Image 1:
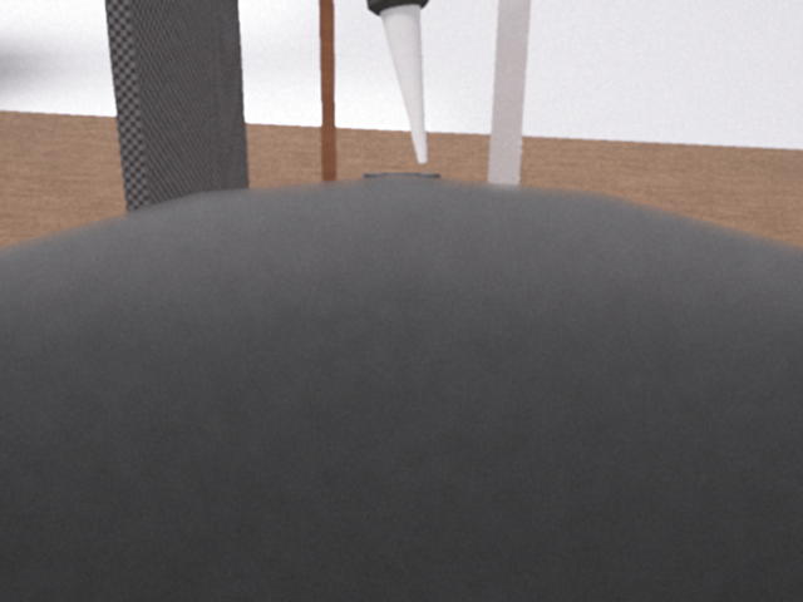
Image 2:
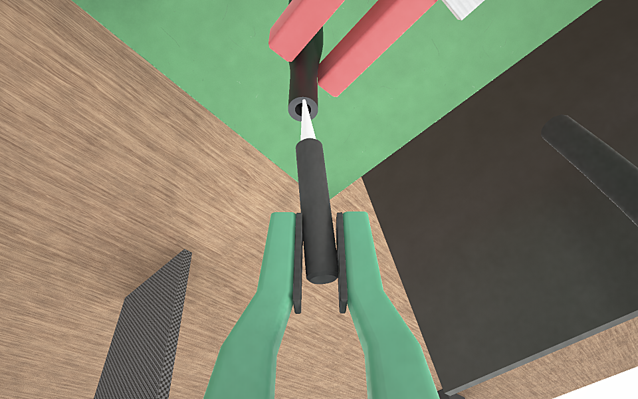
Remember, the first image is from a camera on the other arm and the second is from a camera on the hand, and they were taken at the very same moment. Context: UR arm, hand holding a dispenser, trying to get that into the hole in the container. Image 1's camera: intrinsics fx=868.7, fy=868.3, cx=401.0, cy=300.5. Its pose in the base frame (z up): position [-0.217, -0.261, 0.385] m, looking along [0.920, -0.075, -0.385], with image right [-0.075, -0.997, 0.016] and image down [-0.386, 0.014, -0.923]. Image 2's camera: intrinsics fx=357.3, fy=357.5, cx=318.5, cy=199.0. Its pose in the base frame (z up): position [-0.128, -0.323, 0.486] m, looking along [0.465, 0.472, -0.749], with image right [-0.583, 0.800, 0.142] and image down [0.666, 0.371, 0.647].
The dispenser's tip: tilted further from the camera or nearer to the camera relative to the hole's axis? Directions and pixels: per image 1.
nearer

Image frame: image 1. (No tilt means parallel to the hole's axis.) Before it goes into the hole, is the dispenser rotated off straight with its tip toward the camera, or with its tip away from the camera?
It's rotated with its tip toward the camera.

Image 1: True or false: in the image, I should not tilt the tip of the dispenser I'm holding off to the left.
False

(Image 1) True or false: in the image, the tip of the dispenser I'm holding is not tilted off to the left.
True

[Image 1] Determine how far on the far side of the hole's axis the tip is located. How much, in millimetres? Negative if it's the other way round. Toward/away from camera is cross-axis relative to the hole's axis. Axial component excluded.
-4.8

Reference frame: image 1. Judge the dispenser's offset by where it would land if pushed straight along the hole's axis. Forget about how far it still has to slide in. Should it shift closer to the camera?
No

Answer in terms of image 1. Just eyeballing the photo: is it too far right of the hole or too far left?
It's too far right.

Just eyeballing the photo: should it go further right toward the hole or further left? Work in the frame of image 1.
It should go further left.
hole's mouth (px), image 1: (401, 173)
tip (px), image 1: (423, 162)
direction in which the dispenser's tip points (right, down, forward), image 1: [0.15, 0.98, 0.13]
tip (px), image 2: (304, 100)
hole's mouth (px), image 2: (303, 109)
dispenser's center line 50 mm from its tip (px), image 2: (315, 207)
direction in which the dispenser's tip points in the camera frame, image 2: [-0.10, -0.85, 0.52]
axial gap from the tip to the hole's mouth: 1.9 mm
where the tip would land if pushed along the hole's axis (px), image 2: (304, 97)
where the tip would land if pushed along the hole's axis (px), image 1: (423, 174)

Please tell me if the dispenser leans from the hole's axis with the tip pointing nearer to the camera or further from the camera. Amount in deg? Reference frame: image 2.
nearer, 8°
